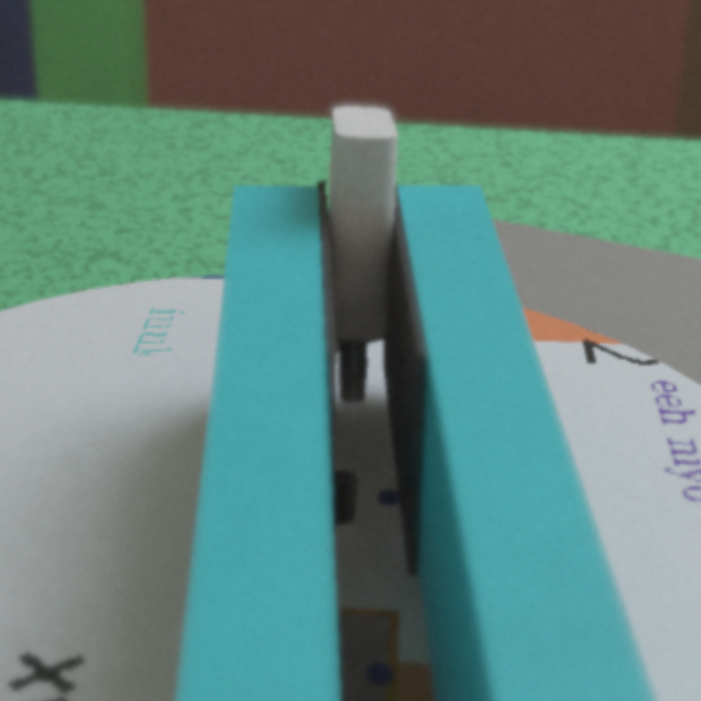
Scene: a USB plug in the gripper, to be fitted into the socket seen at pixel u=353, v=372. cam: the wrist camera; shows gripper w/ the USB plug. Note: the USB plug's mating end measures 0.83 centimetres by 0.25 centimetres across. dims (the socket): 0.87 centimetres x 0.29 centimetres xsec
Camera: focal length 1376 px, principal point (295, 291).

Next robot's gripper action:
Tilt the USB plug's upper end 7° towards the camera, pivoting on its bottom. Roll it 5° clockwise, as seen from its upper end. Shift the USB plug 0.83 cm away from the camera. Then push it straight in.

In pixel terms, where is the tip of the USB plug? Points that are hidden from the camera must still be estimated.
(350, 387)

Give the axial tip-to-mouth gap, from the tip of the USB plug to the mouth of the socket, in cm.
0.29

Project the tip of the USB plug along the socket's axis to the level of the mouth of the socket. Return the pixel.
(350, 413)
